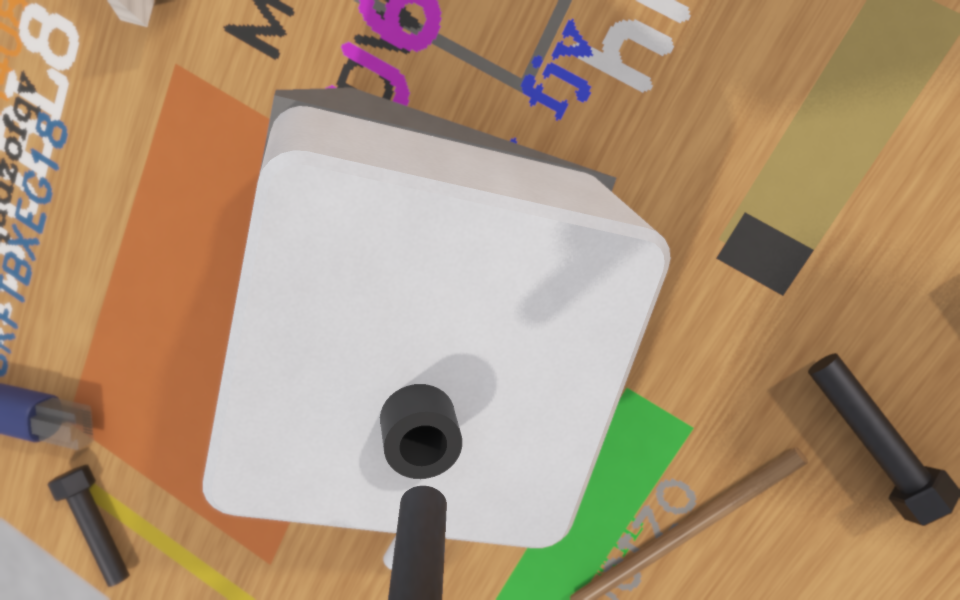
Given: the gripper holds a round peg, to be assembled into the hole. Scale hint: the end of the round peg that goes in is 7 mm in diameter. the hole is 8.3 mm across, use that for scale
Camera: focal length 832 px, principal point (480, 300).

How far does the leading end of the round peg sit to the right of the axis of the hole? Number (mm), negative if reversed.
-1.8

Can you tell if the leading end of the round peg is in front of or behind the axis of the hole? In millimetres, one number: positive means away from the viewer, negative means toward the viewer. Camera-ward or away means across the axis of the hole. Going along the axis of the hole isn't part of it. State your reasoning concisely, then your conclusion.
Tip at (423, 504), hole at (423, 446)
Gap along the axis ≈ 20.0 mm
Pushed straight in, it lands at (410, 432)
Its miss has a component of 16.3 px toward the viewer
Scale that way ≈ 4.93 px/mm
Offset = 16.3 / 4.93 = 3.3 mm
=> -3.3

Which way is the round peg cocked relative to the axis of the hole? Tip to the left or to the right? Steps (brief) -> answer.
Tip at (423, 504)
10 mm back along its center line: (419, 551)
If it were straight, that would be at (431, 549)
The difference has a component of 12.5 px to the left
At about 7.3 px/mm, that's 12.5 / 7.3 = 1.7 mm
Its back end leans asin(1.7 / 10) = 10° that way, so its tip points to the right
=> right

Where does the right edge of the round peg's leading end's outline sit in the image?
(446, 502)

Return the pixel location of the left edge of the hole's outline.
(399, 451)

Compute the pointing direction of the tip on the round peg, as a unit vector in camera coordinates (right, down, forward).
[0.00, -0.42, 0.91]
